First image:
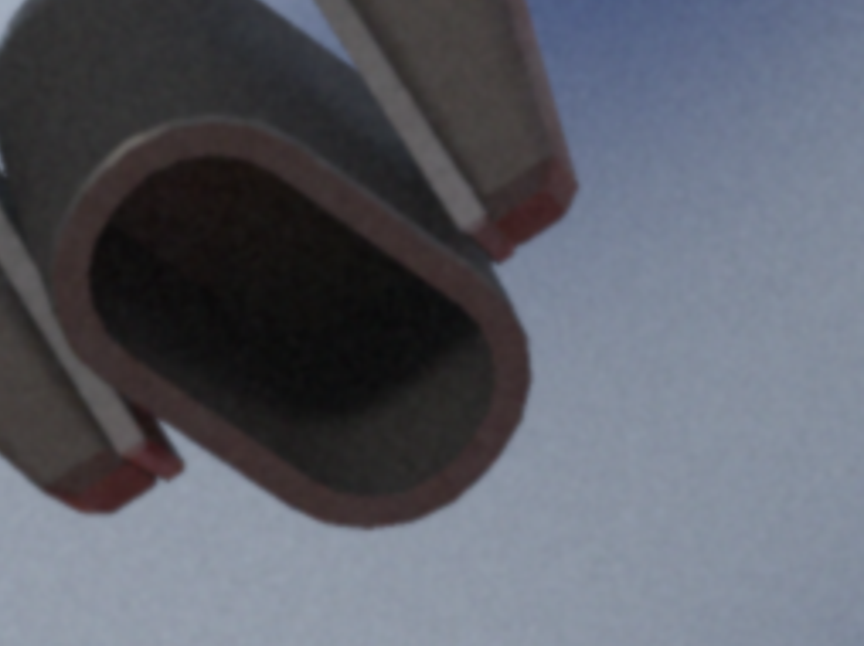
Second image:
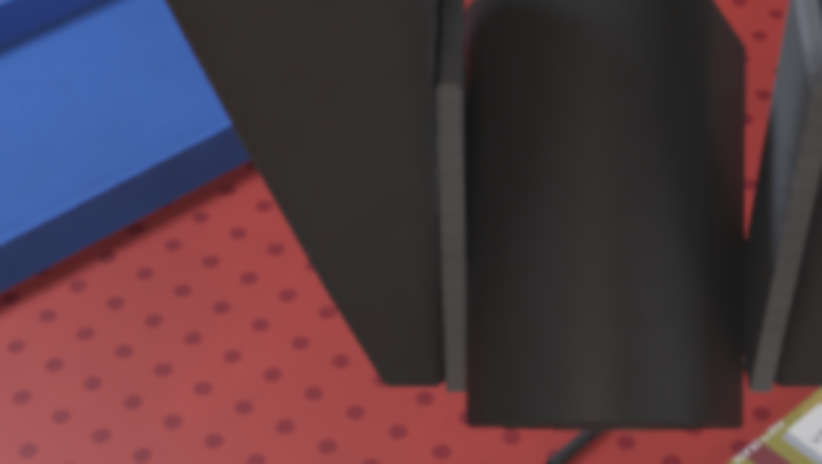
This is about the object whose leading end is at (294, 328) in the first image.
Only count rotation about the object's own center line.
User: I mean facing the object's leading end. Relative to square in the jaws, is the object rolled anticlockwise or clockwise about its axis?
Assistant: anticlockwise
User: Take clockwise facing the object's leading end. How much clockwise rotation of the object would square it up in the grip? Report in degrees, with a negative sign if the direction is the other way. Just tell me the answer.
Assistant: 19
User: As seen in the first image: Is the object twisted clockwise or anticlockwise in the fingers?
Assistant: anticlockwise
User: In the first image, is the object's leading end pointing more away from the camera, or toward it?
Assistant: toward
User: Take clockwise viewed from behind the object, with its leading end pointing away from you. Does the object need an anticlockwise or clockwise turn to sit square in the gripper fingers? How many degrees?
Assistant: anticlockwise, 19°
